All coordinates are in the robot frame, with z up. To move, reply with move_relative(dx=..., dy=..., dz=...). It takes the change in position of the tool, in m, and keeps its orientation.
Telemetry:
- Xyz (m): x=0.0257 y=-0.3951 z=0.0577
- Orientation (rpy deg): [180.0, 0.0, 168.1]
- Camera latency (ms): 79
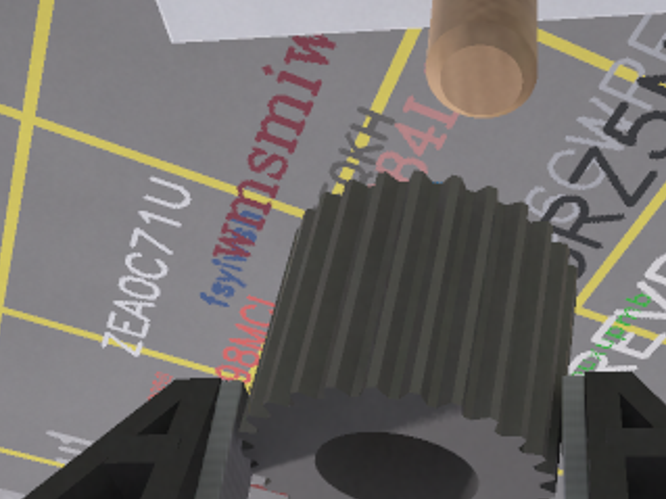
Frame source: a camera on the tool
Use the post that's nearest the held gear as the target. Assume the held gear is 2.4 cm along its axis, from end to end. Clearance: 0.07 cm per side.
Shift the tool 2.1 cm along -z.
move_relative(dx=0.0000, dy=0.0000, dz=-0.0210)
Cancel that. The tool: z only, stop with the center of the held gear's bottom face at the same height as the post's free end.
move_relative(dx=0.0000, dy=0.0000, dz=-0.0330)
